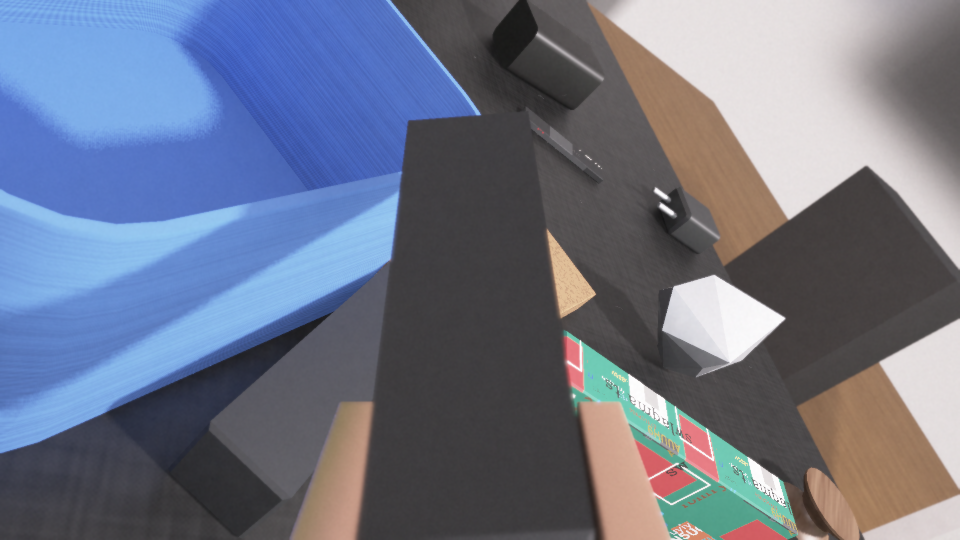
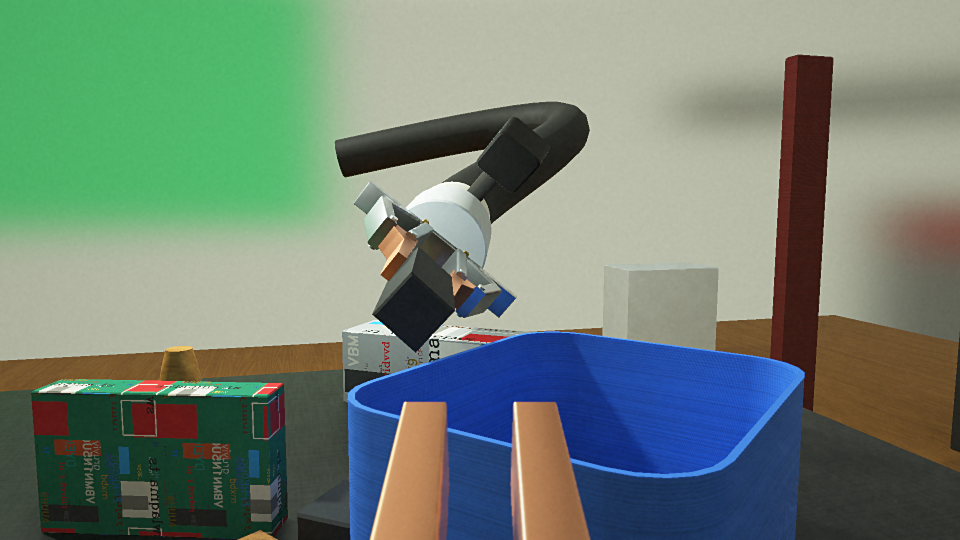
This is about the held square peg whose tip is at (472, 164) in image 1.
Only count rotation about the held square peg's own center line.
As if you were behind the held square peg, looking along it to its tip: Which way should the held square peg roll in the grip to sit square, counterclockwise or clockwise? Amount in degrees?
Clockwise, 4°
